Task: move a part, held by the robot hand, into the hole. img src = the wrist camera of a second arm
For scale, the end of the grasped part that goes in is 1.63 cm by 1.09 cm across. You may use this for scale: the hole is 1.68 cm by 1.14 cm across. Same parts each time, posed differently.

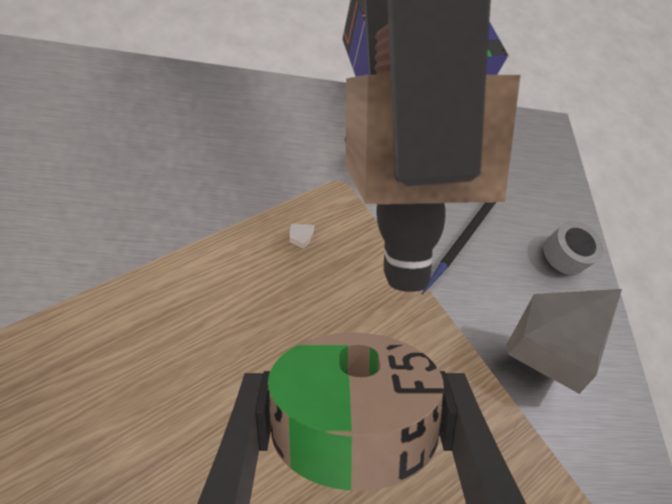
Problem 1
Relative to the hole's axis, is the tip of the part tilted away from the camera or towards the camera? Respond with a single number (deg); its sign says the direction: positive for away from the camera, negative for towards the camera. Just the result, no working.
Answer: 0.0

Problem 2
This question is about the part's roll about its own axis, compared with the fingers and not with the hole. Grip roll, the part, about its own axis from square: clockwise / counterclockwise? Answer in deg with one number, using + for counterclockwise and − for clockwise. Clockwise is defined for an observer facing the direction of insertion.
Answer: 3.9

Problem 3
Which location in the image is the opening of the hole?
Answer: [359, 360]

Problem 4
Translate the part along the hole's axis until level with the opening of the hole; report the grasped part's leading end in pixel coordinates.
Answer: [401, 367]

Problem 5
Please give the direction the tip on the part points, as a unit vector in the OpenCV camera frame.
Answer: [0.00, 0.94, 0.33]

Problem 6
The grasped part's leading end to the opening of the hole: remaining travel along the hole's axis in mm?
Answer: 26.1 mm

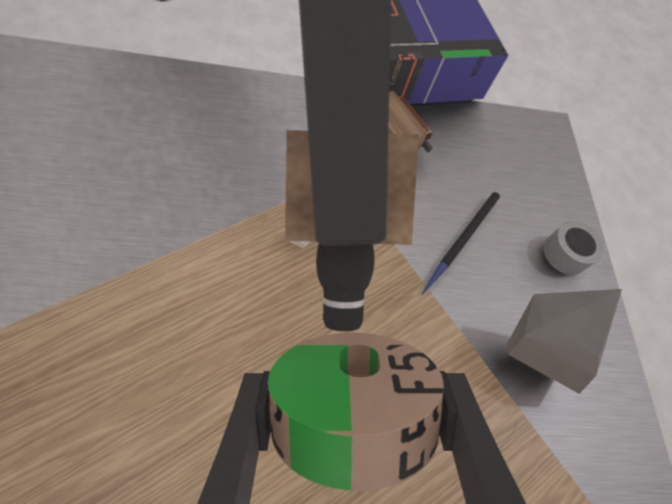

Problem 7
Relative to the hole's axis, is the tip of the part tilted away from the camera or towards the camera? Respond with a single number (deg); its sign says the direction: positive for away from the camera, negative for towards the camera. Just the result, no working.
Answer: -9.2

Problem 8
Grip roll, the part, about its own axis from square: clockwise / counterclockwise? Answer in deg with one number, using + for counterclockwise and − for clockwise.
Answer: -0.2

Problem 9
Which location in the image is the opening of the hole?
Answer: [359, 360]

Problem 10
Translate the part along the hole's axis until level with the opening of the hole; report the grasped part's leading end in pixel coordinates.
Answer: [342, 360]

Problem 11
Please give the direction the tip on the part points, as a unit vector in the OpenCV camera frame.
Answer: [-0.03, 0.98, 0.18]

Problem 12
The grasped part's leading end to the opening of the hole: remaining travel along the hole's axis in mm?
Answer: 12.2 mm

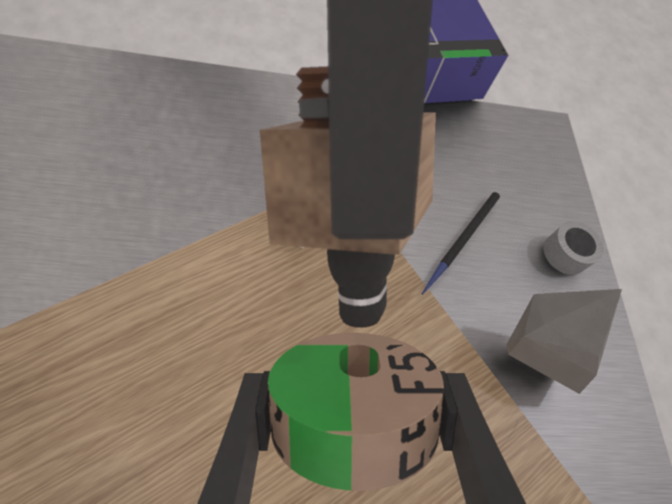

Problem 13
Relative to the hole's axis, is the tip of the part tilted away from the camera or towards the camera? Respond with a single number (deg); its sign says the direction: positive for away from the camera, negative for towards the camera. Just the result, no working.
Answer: 0.3

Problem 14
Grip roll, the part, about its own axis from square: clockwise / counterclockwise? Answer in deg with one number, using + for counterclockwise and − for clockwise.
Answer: -19.0

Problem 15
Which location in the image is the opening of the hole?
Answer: [359, 360]

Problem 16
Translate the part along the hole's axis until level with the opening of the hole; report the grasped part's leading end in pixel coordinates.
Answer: [362, 370]

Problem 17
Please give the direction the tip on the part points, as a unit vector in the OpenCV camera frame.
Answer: [0.03, 0.94, 0.34]

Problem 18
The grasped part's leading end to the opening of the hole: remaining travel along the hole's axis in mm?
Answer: 17.0 mm

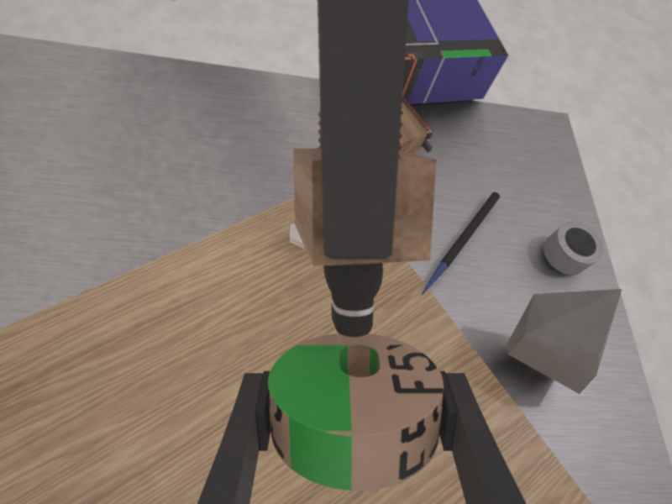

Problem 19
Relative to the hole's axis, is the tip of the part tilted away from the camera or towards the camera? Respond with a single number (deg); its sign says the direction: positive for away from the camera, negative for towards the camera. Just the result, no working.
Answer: -3.8

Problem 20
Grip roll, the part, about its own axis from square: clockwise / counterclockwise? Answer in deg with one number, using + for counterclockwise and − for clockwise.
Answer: 10.5

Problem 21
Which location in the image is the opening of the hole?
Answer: [359, 360]

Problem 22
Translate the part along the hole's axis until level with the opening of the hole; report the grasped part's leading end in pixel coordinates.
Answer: [351, 349]

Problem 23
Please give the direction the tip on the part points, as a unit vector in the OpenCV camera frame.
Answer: [0.00, 0.96, 0.27]

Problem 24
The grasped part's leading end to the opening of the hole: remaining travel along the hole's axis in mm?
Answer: 7.8 mm

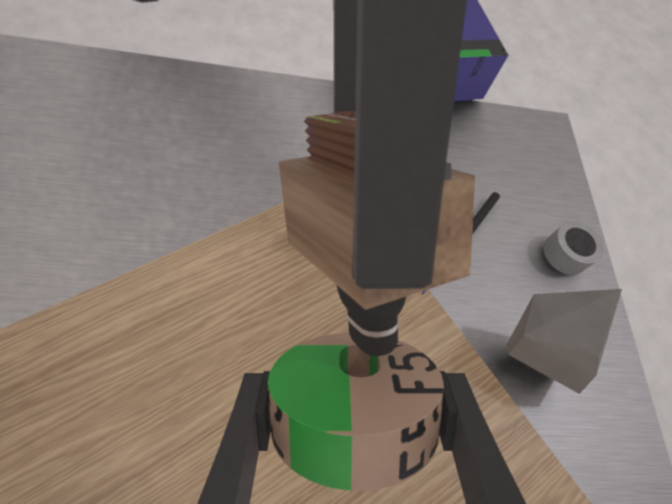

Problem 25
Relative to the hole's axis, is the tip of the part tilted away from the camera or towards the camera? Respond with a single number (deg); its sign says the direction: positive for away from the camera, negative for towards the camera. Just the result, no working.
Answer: 4.3

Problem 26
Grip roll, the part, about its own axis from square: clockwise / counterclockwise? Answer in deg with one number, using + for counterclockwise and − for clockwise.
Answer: 22.4

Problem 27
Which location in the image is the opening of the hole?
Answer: [359, 360]

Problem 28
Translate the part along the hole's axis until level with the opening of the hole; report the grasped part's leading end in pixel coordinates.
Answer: [372, 360]

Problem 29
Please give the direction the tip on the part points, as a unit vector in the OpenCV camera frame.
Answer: [0.07, 0.92, 0.40]

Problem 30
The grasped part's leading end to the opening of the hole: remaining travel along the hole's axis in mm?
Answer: 6.1 mm

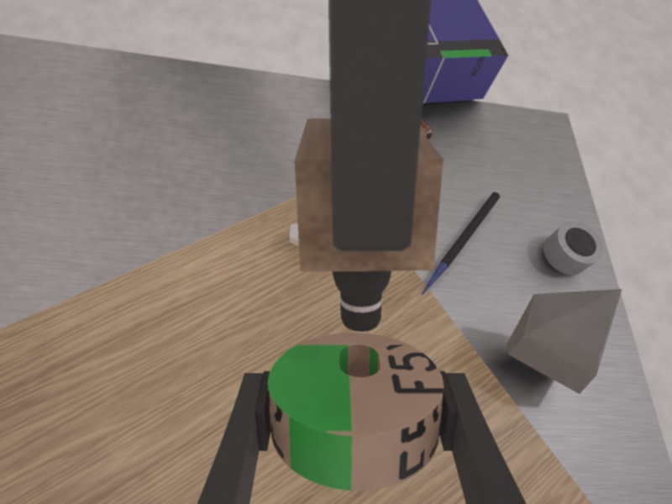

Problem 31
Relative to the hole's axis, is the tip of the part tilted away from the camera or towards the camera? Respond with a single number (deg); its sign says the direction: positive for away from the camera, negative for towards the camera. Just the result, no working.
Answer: 6.1

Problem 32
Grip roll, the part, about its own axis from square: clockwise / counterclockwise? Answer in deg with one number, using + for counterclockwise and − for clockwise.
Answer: 0.0

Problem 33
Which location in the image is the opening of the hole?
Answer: [359, 360]

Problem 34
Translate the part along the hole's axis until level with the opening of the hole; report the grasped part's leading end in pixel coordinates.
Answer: [359, 360]

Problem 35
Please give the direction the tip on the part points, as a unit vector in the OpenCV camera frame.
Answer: [0.01, 0.90, 0.43]

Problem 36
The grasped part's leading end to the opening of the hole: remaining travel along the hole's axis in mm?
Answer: 13.9 mm

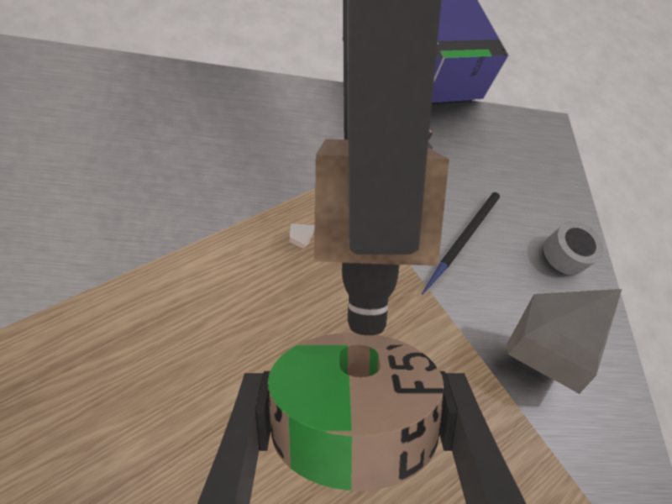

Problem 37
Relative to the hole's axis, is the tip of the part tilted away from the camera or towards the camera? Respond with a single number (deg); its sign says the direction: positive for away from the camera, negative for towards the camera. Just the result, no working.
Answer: -1.9

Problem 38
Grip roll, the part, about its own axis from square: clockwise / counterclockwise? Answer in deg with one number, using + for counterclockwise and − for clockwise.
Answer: -1.4

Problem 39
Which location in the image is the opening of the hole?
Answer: [359, 360]

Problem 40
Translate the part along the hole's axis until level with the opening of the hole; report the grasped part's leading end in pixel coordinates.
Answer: [365, 353]

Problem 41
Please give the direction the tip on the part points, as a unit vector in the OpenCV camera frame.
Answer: [-0.03, 0.95, 0.30]

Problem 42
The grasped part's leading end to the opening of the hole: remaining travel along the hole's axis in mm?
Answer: 9.6 mm

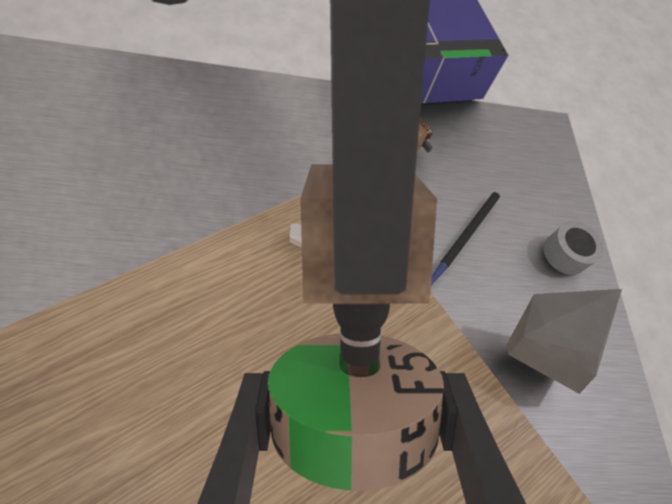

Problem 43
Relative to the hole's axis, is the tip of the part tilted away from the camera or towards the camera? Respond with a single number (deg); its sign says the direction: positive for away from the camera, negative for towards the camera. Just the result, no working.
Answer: 0.0

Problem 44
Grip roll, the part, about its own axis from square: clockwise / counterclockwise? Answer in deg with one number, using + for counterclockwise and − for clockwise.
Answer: 0.0

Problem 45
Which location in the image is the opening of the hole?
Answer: [359, 360]

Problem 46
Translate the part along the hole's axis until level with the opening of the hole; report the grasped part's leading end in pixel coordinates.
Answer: [359, 360]

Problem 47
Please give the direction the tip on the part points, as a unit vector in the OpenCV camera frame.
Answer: [0.00, 0.94, 0.33]

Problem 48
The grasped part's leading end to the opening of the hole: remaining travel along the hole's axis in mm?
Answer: 2.6 mm
